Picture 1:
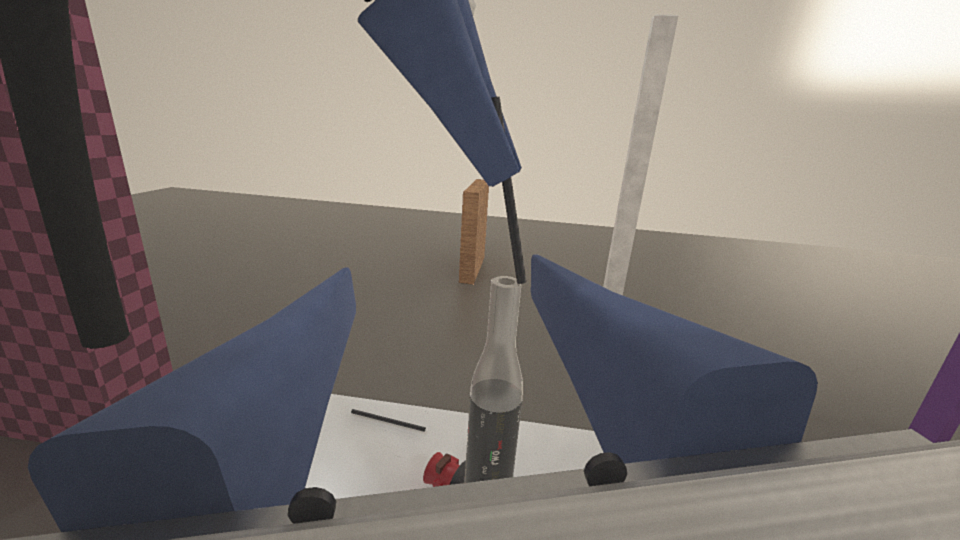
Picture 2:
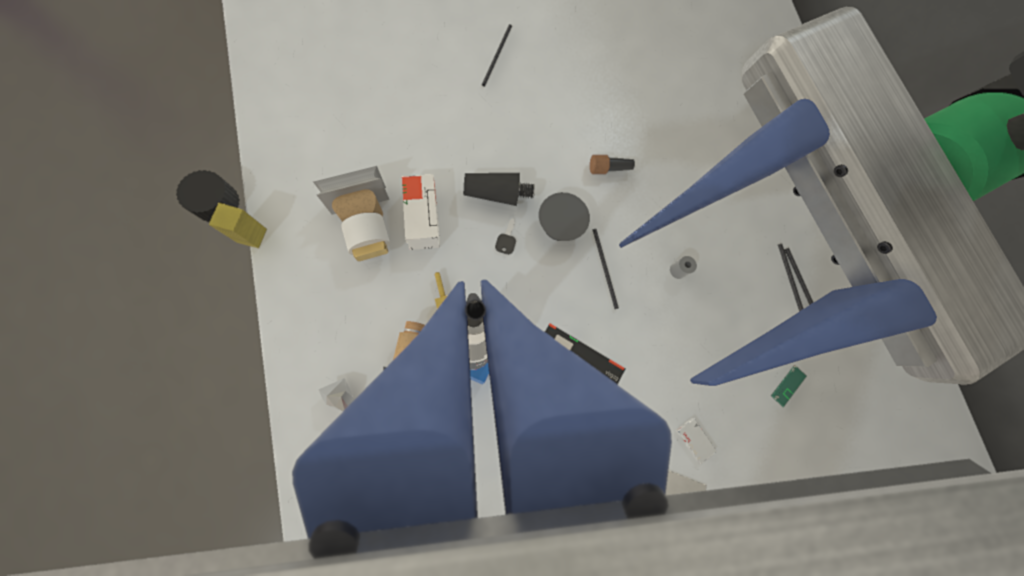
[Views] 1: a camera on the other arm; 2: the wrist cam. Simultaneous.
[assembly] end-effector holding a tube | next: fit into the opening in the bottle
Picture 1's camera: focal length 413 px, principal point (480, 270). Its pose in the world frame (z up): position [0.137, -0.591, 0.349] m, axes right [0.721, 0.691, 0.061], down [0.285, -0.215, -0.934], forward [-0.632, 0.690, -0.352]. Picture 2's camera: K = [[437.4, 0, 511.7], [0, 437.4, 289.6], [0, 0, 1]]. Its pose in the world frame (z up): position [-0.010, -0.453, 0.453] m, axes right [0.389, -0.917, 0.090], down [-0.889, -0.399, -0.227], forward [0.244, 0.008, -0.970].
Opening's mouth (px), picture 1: (506, 281)
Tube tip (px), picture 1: (521, 282)
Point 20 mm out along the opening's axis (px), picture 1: (509, 242)
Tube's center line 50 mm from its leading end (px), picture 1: (506, 179)
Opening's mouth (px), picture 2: (473, 316)
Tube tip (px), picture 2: (472, 298)
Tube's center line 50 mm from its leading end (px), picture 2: (474, 303)
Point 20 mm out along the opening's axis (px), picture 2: (473, 307)
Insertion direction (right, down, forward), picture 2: [-0.09, 0.23, 0.97]
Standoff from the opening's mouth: 0.9 mm
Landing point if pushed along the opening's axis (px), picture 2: (472, 298)
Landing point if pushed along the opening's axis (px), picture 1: (521, 284)

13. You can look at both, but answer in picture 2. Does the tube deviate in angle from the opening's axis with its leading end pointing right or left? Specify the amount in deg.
0°

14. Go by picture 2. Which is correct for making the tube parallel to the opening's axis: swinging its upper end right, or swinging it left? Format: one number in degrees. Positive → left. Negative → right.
0

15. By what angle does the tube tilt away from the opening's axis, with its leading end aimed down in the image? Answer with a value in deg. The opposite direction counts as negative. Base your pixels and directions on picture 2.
-14

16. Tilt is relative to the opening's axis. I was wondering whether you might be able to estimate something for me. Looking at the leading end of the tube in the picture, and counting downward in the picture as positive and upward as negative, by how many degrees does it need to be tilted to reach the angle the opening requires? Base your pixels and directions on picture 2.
+14°

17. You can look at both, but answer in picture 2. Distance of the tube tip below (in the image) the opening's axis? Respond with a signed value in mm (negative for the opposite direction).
-7.6

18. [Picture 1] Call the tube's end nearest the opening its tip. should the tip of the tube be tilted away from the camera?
yes

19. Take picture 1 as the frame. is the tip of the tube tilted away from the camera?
no
